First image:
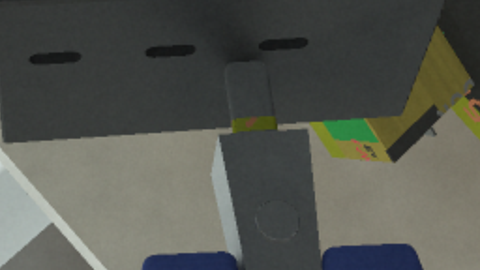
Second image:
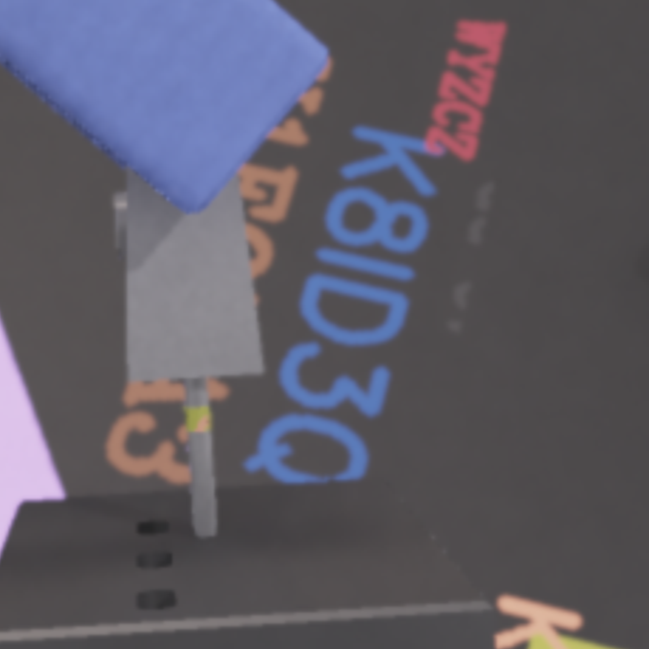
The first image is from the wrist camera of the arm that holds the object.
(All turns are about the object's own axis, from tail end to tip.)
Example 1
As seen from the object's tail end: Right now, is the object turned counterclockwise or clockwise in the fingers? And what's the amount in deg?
Clockwise, 7°
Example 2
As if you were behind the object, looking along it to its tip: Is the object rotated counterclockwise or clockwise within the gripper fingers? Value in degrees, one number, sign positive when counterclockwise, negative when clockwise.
-7
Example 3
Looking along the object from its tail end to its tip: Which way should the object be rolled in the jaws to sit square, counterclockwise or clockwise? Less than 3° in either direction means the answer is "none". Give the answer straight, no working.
Counterclockwise
